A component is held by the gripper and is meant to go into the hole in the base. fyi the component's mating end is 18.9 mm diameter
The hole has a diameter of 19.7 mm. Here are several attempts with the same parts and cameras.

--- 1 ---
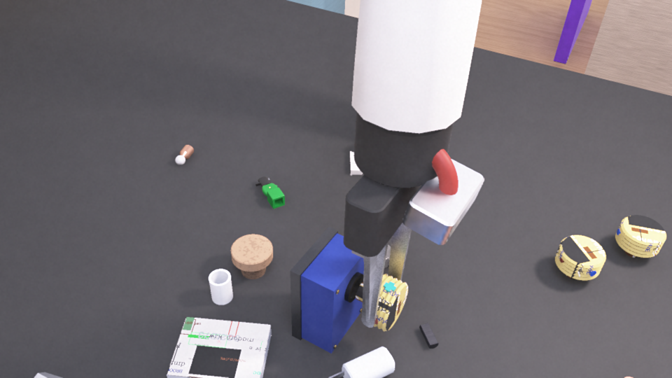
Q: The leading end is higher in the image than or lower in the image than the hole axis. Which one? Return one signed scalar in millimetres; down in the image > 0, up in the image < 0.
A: 0.0
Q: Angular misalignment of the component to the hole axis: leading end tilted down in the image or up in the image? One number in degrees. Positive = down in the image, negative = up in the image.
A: 0

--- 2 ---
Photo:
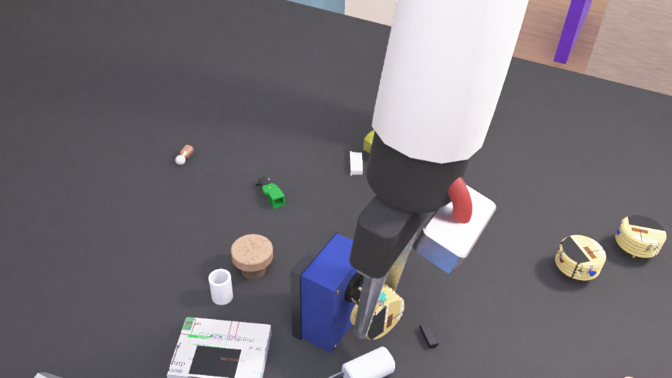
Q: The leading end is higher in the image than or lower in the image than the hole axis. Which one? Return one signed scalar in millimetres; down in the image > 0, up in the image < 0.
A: 3.5
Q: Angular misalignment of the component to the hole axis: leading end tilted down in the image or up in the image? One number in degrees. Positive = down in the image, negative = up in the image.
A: -16

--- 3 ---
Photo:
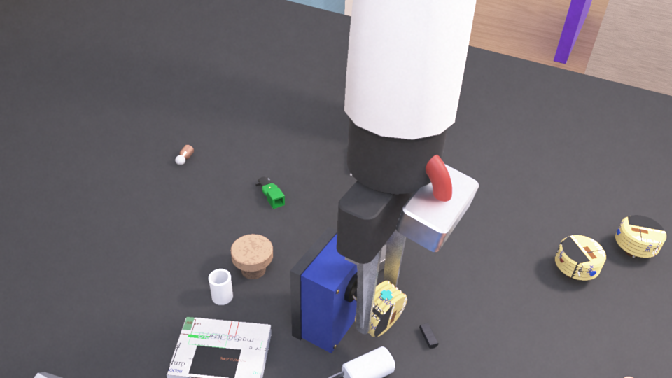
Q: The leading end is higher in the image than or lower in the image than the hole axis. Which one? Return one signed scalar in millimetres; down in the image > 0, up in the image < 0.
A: 0.9
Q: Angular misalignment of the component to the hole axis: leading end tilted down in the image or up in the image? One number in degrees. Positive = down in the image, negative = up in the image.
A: -13

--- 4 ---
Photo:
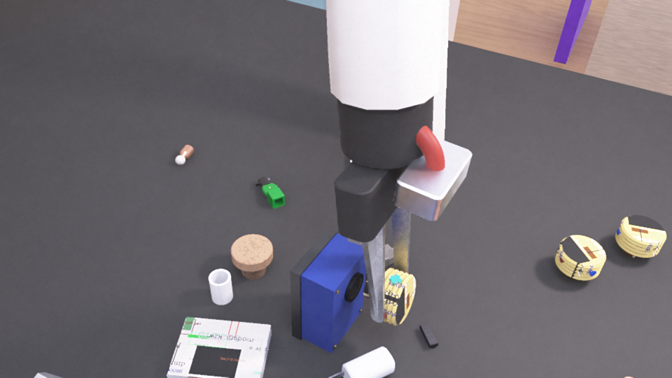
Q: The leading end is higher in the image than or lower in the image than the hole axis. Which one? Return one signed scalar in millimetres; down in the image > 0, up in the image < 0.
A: -5.6
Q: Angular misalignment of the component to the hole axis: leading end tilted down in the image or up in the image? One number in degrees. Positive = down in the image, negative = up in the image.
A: 5

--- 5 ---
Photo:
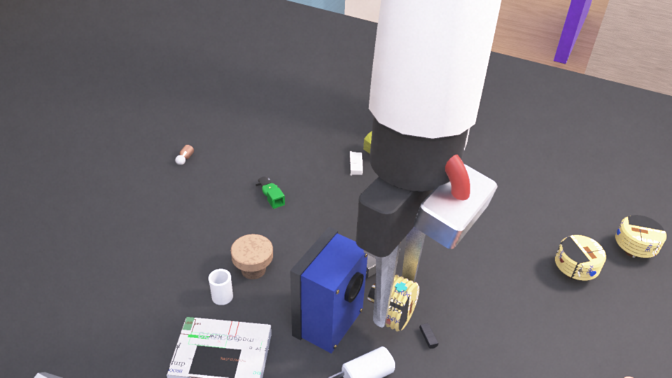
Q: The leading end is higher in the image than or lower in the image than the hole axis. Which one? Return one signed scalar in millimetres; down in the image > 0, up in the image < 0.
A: -3.5
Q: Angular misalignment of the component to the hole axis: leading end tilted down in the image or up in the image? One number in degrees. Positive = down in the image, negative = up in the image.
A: 2

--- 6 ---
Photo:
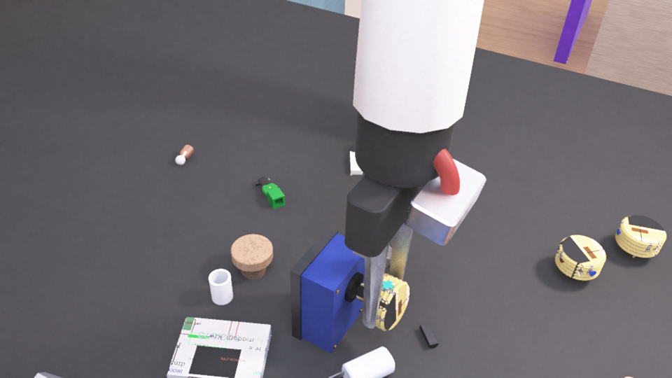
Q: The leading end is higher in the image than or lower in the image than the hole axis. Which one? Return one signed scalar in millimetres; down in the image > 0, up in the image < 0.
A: -0.5

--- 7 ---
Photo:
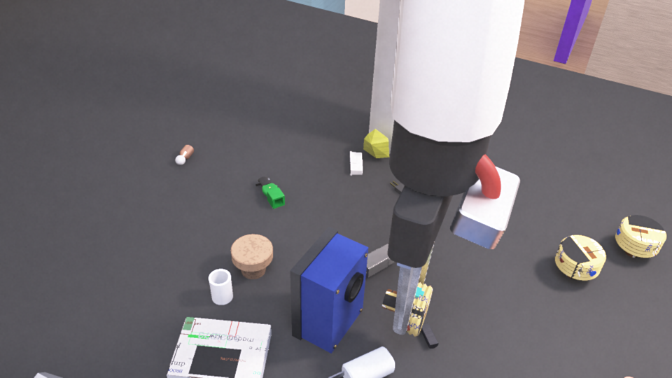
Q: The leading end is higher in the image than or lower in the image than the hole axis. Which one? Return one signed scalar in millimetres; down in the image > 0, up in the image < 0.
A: -3.4
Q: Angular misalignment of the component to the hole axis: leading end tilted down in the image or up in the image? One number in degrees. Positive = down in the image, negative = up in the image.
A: 7

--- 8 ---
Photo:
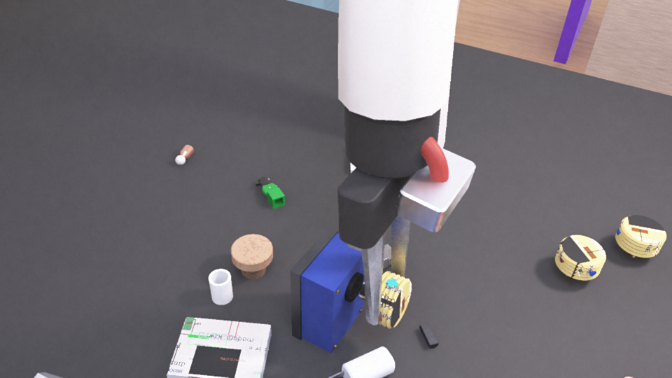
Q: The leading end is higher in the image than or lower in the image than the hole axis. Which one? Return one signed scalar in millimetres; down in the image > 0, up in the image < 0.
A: -2.6
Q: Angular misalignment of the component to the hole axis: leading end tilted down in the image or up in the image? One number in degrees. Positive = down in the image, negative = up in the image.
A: 3
